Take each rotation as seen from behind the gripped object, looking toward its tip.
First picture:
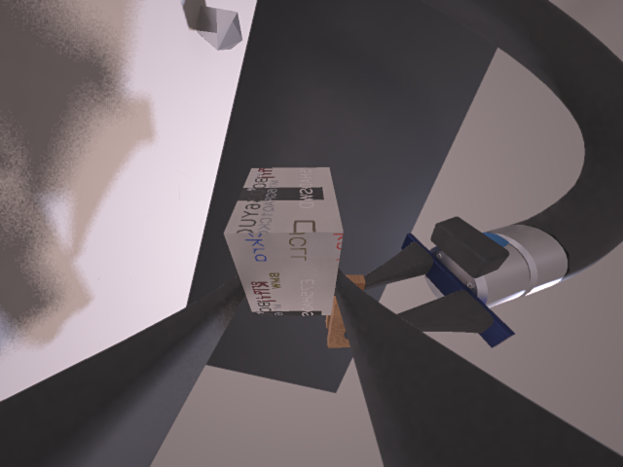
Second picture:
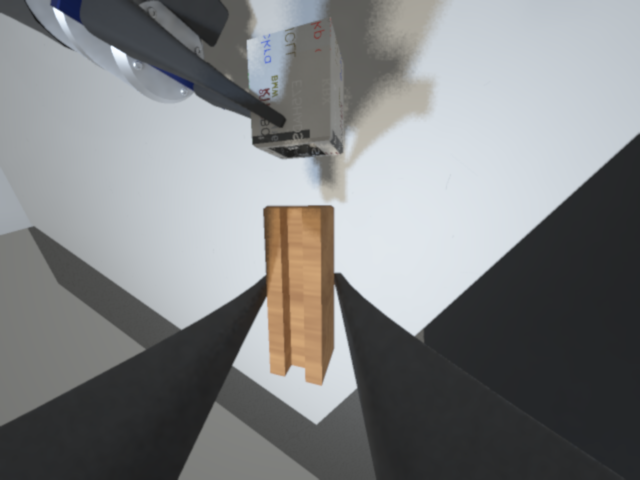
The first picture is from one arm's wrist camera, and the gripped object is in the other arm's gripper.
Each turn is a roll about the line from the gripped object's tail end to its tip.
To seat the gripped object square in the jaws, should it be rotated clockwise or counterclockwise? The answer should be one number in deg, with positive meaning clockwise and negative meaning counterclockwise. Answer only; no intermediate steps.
17
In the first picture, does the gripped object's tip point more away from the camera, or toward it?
toward
